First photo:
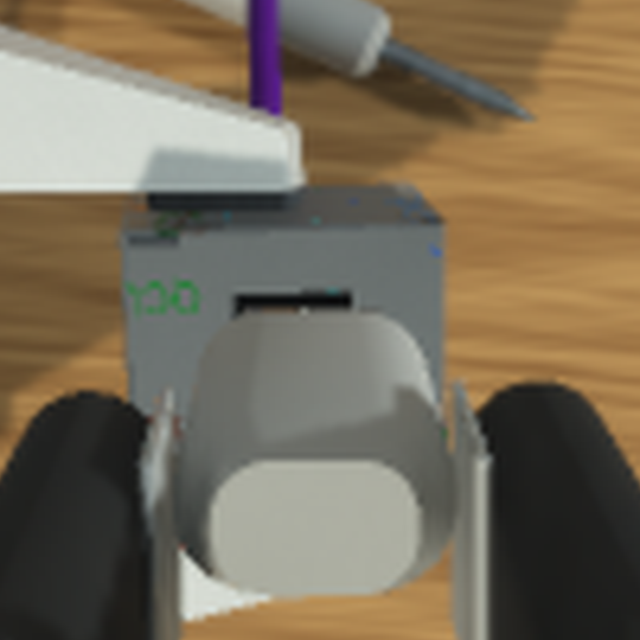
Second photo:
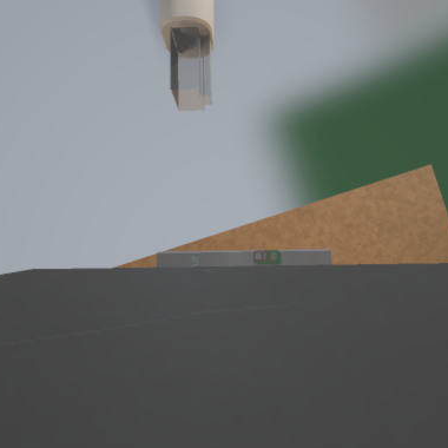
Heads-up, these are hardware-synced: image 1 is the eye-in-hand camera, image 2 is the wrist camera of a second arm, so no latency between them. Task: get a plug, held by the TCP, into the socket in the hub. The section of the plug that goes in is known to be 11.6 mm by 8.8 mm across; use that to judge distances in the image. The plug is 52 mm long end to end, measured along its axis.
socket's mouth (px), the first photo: (293, 327)
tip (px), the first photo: (310, 347)
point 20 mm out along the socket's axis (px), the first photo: (304, 368)
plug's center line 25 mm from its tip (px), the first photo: (312, 419)
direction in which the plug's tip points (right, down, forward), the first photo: [-0.01, -0.29, 0.96]
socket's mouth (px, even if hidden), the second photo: (215, 264)
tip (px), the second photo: (188, 101)
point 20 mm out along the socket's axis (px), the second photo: (214, 181)
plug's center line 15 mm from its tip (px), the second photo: (187, 40)
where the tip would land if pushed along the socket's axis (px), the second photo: (188, 264)
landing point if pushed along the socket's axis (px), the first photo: (287, 269)

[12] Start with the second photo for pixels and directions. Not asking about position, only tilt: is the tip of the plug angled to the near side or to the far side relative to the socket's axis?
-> far side

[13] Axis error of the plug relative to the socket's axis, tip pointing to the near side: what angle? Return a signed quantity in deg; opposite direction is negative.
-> -3

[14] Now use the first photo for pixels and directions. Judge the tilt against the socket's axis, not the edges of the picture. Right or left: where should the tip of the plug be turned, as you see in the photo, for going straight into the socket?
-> left

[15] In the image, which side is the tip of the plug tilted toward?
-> Right
